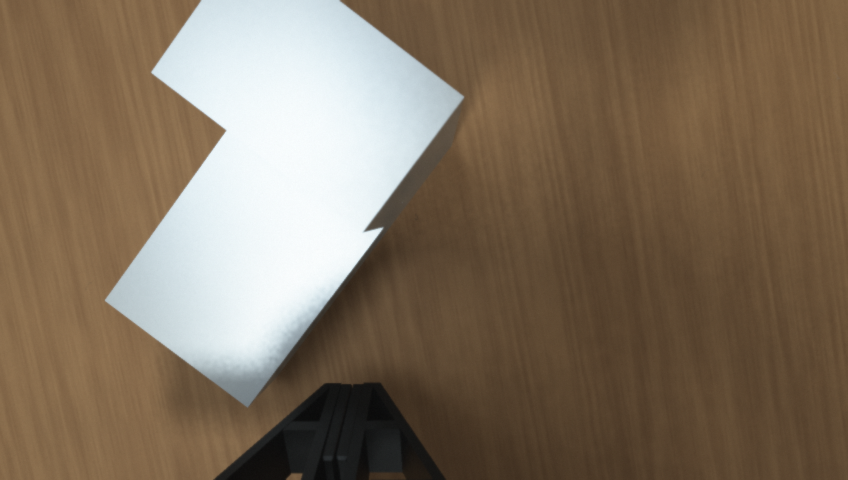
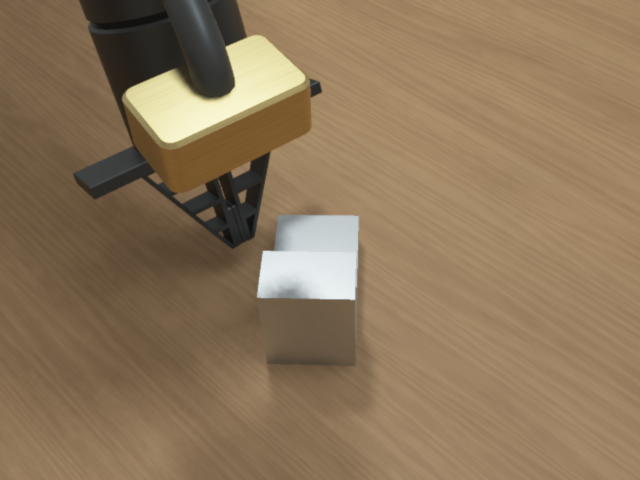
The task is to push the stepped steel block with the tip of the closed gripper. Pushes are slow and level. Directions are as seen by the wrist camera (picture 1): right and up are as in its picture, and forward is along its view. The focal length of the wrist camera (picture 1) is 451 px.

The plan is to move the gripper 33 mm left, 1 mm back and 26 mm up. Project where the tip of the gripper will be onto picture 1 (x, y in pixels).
(209, 289)

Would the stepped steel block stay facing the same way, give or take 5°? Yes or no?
No

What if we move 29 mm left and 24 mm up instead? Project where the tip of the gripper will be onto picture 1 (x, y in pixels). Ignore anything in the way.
(228, 295)
